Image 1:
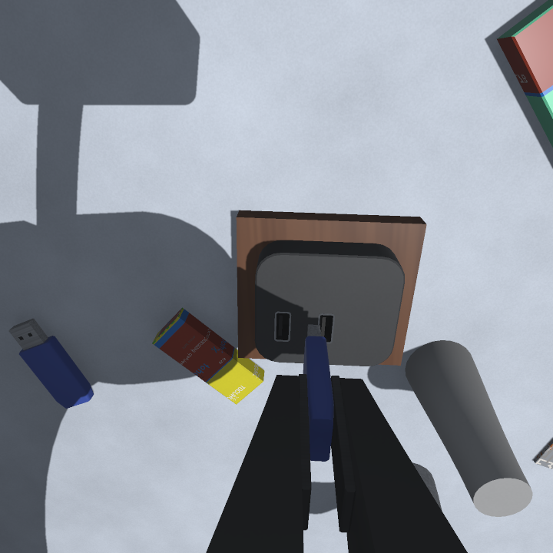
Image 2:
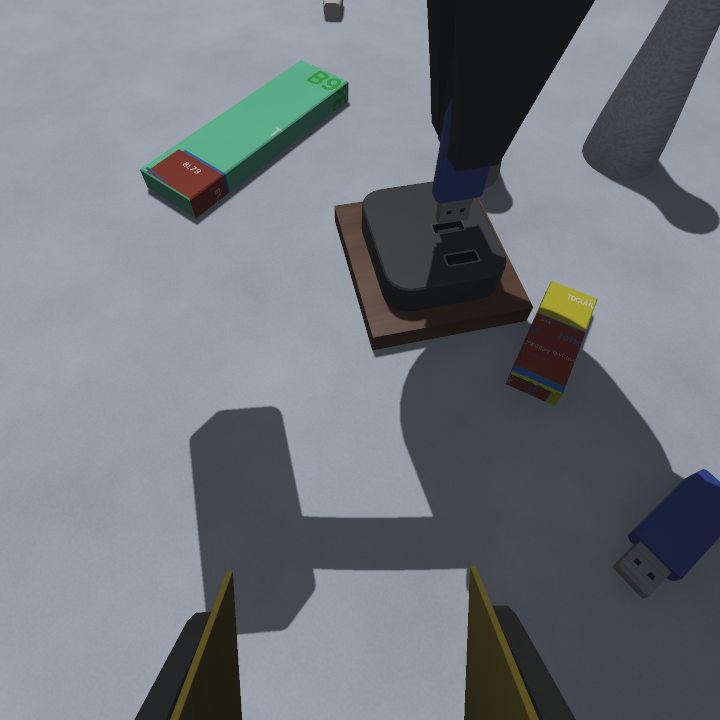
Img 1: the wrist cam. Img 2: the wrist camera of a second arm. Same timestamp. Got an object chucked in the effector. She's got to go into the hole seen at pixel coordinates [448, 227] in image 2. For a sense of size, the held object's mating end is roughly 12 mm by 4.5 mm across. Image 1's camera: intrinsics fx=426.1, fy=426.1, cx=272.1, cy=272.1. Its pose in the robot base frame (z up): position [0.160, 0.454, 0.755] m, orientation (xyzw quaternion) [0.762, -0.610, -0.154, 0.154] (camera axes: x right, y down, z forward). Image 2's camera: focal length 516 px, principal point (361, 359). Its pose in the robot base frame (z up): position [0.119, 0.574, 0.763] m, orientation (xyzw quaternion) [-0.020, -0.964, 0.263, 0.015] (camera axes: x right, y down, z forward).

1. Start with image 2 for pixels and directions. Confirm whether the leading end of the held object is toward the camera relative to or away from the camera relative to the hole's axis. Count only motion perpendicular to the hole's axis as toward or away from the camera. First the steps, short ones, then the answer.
Image 2: leading end at (451, 218), hole at (448, 227)
Image 1: leading end at (312, 338), hole at (325, 328)
Let g be the gap along the axis, d the offset away from image 2's camera, and s the offset to the right in image 2
s ≈ 0.5 mm
In image 2 it looks 3.4 mm out along the axis: 0.72 g + 0.7 d = 3.4
In image 1 it looks -5.1 mm across the axis (right is positive): 0.79 d - 0.61 s = -5.1
Solving: g = 10.6 mm, d = -6.1 mm
Final answer: toward
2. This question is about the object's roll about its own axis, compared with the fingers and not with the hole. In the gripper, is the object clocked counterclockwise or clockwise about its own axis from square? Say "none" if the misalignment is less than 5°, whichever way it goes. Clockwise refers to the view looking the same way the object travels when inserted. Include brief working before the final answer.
Across its leading end, its midline runs from (436, 220) to (466, 216)
Square in the fingers, that would run from (436, 220) to (466, 216)
So it's rolled about 0°
Final answer: none
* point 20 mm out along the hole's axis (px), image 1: (329, 359)
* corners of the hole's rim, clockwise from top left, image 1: (320, 314), (333, 315), (330, 342), (318, 341)
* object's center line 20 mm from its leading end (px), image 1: (315, 371)
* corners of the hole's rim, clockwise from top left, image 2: (431, 224), (460, 220), (464, 229), (435, 233)
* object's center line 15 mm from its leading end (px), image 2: (458, 187)
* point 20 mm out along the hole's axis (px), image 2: (456, 188)
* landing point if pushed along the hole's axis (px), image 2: (446, 237)
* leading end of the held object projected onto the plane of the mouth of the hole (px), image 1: (311, 323)
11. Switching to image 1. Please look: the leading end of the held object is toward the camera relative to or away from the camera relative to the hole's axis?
toward
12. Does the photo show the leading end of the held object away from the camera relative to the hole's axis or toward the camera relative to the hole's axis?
toward
